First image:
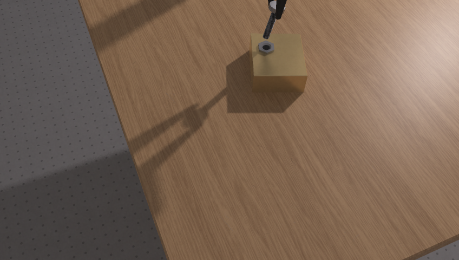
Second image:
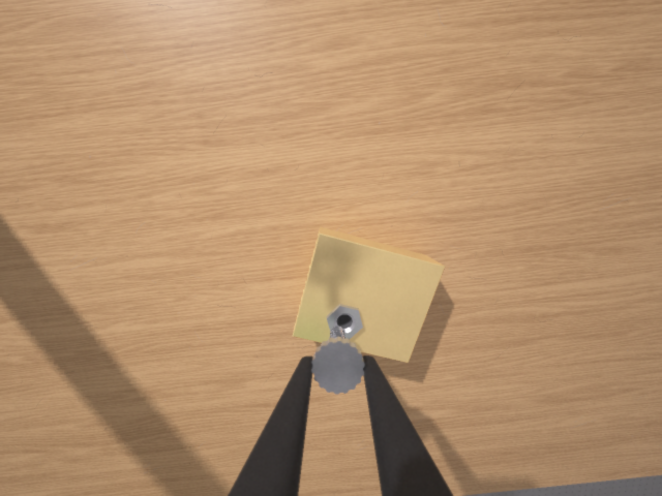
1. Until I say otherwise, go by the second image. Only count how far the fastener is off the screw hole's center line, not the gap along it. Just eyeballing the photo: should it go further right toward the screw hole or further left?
It should go further right.

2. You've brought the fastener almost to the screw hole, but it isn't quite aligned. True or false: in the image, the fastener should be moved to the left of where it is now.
False

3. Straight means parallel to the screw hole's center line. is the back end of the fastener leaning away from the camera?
no

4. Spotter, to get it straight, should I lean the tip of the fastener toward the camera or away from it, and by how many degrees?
Toward the camera, 14°

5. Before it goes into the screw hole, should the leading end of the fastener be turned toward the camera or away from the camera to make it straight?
toward
